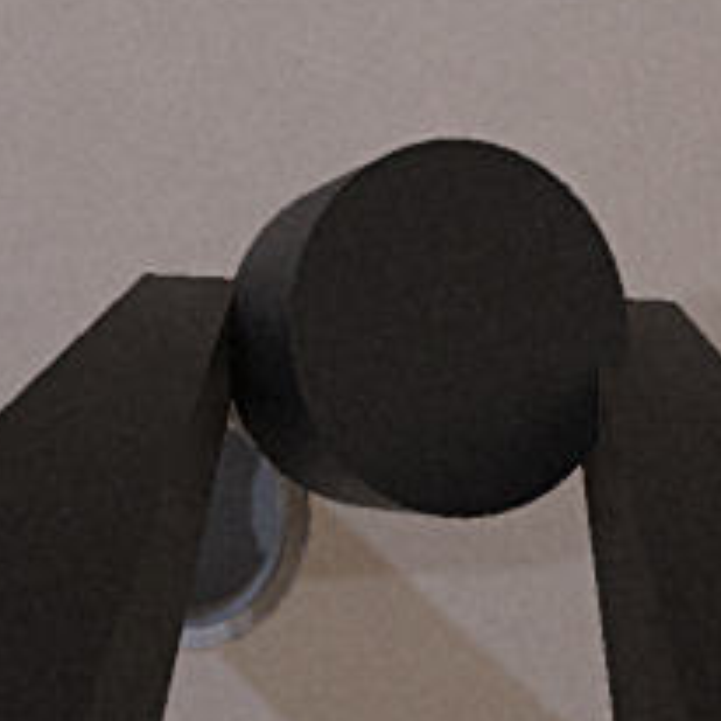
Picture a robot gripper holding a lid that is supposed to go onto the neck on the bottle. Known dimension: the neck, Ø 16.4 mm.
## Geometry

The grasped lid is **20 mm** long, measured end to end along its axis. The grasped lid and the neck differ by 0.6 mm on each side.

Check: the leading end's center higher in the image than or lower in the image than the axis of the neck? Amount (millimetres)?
Higher, 12 mm
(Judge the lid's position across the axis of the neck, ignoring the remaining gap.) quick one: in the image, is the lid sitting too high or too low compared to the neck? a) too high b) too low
a
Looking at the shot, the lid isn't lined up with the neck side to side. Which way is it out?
Right
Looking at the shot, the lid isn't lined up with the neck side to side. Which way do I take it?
Left
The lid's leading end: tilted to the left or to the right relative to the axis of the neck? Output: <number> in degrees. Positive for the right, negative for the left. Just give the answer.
-10.0
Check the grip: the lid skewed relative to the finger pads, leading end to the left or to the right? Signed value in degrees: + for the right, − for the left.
-16.5
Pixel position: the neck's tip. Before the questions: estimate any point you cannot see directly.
(194, 519)
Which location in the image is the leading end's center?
(373, 337)
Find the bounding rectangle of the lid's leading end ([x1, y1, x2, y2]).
[221, 177, 517, 506]
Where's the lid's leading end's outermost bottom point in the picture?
(371, 507)
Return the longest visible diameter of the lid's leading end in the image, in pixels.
329 px
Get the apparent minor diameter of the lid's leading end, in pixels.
295 px
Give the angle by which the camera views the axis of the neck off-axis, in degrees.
1.7°
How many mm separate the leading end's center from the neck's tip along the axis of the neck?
Can't tell exactly when looking along the axis: roughly 0 to 7 mm. A look from the side would settle it.
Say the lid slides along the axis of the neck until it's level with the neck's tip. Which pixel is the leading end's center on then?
(368, 339)
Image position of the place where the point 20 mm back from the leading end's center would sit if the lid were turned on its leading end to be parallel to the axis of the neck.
(405, 317)
